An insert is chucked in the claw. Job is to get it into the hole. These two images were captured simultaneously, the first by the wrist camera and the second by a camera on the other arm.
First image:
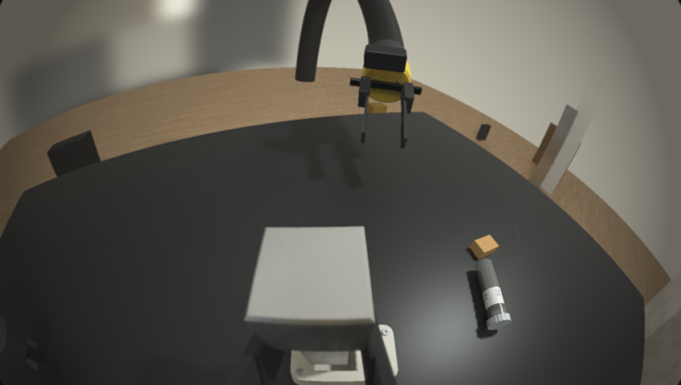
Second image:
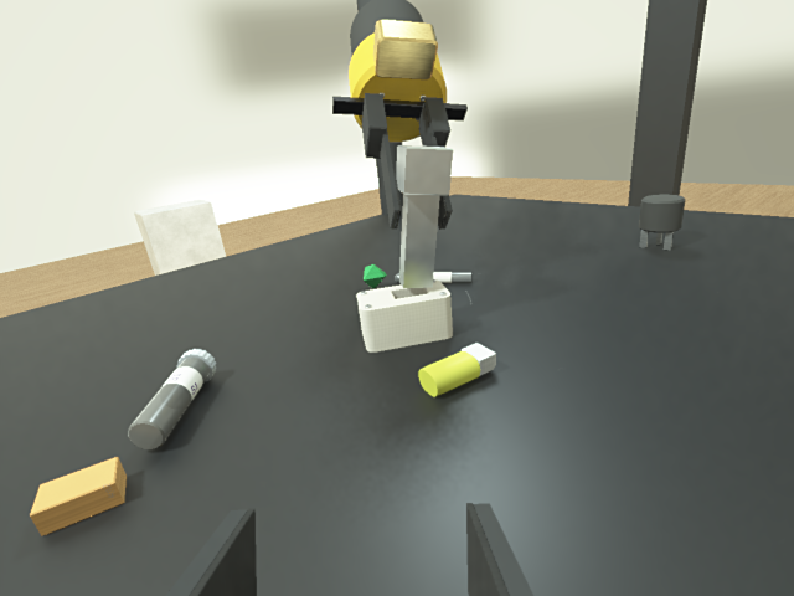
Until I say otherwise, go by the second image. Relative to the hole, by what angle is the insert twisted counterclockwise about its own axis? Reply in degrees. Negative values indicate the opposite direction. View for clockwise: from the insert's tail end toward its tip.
0
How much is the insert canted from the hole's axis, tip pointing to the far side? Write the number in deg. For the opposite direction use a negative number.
-2
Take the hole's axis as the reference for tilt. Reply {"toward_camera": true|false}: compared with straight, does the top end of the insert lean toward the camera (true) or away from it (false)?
{"toward_camera": false}
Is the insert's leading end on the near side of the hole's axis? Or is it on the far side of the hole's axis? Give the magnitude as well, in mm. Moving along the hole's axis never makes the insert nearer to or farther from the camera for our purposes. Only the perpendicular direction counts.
near side, 0.4 mm
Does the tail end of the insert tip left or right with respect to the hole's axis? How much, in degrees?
right, 8°
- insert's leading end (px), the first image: [328, 352]
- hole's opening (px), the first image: [335, 356]
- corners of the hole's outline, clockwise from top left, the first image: [315, 342], [354, 343], [356, 370], [314, 370]
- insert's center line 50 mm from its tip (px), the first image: [322, 326]
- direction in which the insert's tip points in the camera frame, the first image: [0.01, 0.78, 0.63]
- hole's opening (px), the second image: [409, 291]
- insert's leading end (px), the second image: [415, 284]
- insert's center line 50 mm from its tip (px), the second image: [420, 215]
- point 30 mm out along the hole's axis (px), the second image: [405, 252]
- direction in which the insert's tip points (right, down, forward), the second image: [-0.04, 0.93, 0.35]
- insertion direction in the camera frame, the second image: [0.10, 0.92, 0.38]
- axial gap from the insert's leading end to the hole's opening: 5.3 mm
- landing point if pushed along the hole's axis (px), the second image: [416, 291]
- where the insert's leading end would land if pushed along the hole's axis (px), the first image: [327, 354]
